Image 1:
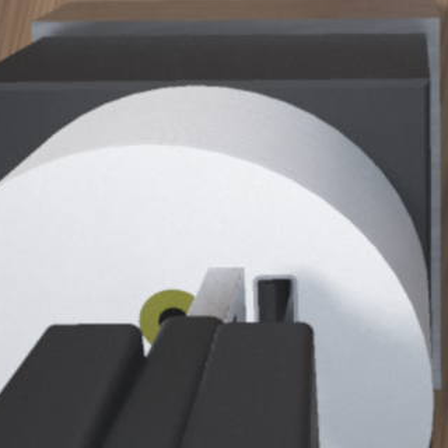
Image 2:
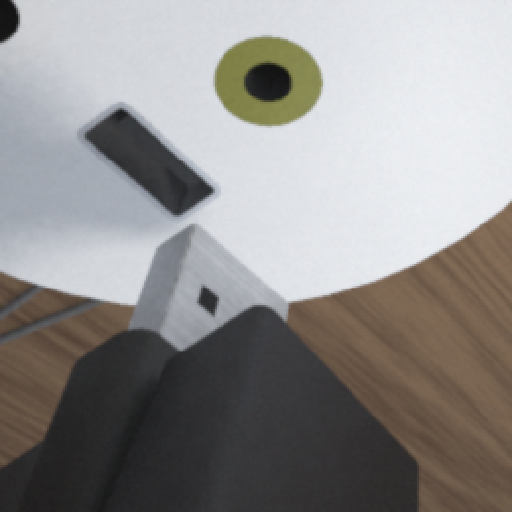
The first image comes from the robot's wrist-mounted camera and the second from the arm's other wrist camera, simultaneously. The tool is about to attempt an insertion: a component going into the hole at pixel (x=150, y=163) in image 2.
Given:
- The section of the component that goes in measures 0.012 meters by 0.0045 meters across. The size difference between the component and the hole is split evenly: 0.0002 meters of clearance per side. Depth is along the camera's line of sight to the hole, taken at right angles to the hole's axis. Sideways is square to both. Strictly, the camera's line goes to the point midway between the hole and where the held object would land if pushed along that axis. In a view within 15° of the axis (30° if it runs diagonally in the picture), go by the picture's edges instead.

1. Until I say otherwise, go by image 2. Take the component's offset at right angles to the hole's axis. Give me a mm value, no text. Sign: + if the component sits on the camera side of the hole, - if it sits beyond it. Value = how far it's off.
-1
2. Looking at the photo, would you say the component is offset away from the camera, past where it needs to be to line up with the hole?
Yes
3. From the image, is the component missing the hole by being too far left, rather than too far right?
No
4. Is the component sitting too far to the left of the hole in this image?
No
